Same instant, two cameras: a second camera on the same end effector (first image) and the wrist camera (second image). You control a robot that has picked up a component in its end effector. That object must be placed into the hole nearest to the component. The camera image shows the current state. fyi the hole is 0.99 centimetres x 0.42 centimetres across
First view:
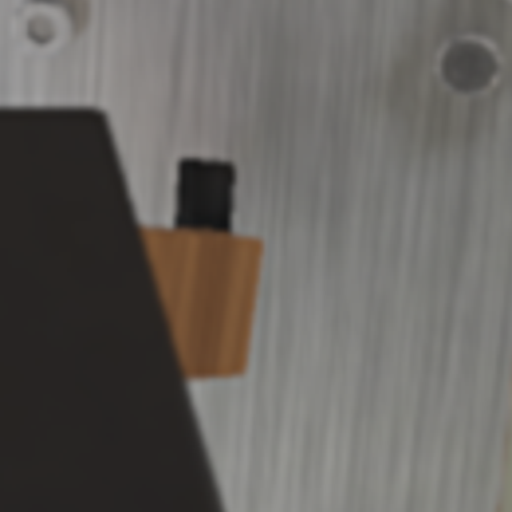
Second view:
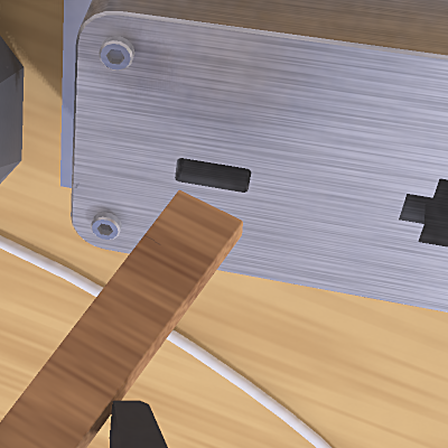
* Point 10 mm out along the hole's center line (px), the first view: [188, 278]
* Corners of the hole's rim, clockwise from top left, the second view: [177, 157], [251, 169], [247, 193], [174, 181]
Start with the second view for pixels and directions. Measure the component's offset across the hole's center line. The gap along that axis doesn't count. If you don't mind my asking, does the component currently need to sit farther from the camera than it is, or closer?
farther
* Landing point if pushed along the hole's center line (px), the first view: [243, 243]
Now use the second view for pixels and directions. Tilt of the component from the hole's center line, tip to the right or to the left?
Right
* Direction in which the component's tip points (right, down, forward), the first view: [0.43, 0.10, 0.90]
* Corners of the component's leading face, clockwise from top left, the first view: [215, 231], [265, 239], [245, 377], [195, 367]
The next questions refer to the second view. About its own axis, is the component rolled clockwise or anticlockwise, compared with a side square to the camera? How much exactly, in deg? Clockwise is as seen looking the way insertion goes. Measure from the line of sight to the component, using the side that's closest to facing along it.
18.8 deg anticlockwise
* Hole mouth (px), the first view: [203, 224]
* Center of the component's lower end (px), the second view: [210, 212]
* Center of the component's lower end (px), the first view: [230, 303]
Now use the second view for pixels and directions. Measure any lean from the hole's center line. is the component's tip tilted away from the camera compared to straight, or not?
no
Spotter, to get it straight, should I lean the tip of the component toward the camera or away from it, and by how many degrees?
Away from the camera, 17.4°
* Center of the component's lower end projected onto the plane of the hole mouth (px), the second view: [223, 159]
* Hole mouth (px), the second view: [212, 175]
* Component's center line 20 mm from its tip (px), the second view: [121, 331]
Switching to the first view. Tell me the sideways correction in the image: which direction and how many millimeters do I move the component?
Left, 3.1 mm
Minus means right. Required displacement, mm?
3.1 mm
